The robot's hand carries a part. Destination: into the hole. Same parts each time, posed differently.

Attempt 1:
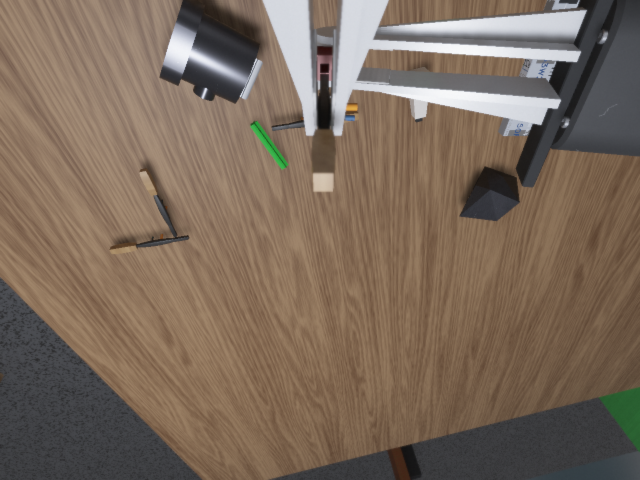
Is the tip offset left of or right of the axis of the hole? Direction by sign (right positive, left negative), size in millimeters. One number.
0.0
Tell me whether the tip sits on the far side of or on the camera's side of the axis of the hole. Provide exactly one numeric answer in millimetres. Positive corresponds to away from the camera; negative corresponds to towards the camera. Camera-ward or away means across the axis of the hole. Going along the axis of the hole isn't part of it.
0.0

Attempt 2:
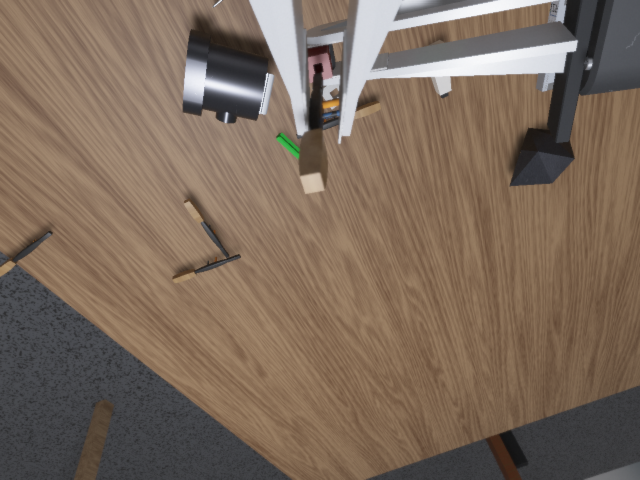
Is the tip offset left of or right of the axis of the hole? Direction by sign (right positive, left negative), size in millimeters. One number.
0.2
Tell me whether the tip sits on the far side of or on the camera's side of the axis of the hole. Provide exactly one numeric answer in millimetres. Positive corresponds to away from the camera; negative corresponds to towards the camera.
-0.1

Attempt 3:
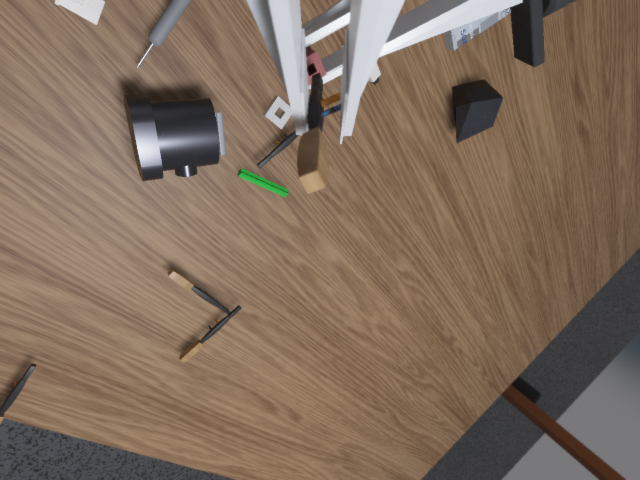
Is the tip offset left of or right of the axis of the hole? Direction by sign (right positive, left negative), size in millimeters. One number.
-0.2
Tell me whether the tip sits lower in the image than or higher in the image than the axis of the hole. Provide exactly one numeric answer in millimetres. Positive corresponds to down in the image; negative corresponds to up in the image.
1.5

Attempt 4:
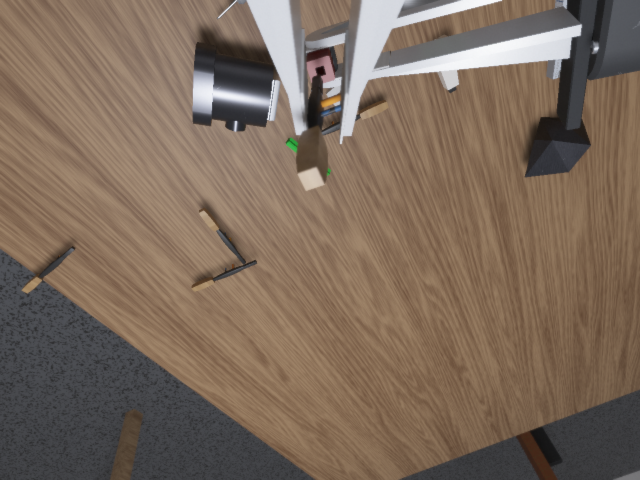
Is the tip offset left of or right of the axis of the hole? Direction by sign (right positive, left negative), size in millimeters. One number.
-1.1
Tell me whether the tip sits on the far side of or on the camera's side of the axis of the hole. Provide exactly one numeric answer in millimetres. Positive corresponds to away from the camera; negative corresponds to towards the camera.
-0.6

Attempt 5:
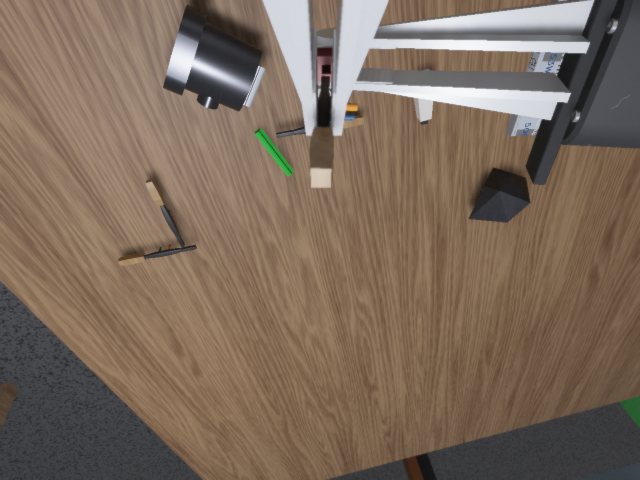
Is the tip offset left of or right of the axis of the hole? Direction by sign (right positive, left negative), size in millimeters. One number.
-0.3
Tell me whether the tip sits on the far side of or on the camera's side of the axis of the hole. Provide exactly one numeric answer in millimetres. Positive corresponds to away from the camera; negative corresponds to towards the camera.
1.5

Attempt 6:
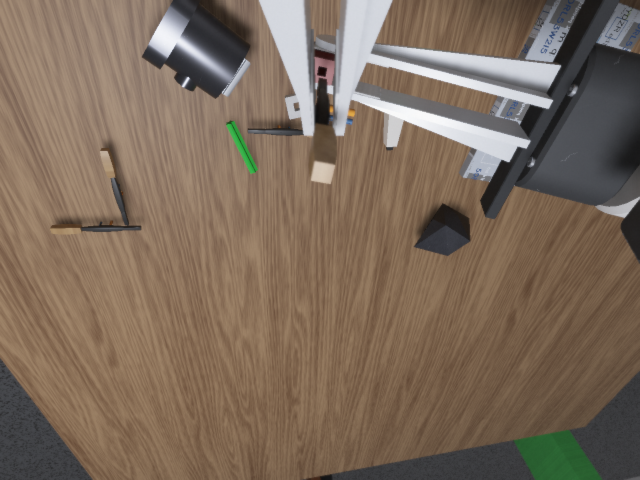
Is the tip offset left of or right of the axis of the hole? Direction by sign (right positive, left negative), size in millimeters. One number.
0.0
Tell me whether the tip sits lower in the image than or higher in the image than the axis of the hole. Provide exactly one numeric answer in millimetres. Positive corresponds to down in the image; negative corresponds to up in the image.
0.1
